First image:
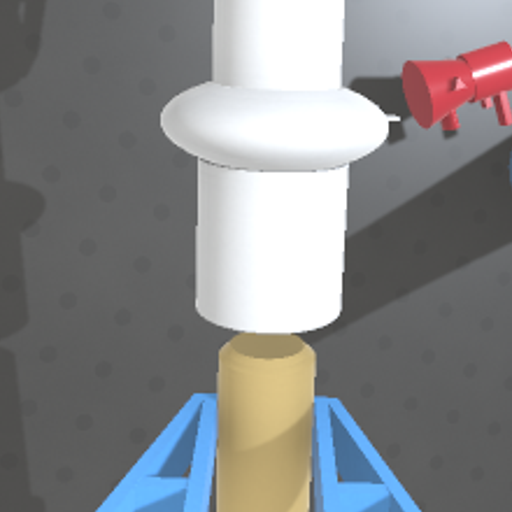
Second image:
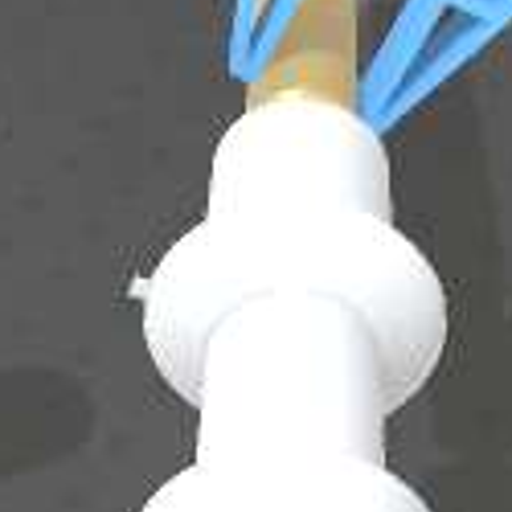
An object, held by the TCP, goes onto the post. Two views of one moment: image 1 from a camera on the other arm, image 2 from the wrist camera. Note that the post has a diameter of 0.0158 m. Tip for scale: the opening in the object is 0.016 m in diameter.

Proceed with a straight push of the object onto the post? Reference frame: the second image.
Yes. It's lined up and straight, so slide it straight on.
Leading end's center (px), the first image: (268, 307)
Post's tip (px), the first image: (267, 343)
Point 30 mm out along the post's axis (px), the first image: (272, 161)
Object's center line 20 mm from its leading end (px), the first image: (272, 185)
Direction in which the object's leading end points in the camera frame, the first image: [-0.04, 0.98, 0.21]
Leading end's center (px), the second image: (301, 171)
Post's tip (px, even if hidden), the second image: (301, 145)
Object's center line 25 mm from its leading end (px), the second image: (296, 296)
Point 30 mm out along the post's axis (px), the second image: (298, 289)
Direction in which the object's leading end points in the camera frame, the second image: [-0.01, -0.59, 0.80]
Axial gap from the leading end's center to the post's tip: 6 mm
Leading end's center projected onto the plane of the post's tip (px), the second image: (301, 145)
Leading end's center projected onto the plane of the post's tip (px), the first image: (267, 343)

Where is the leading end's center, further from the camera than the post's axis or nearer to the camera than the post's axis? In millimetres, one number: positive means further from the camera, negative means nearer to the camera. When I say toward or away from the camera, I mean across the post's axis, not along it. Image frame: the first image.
0
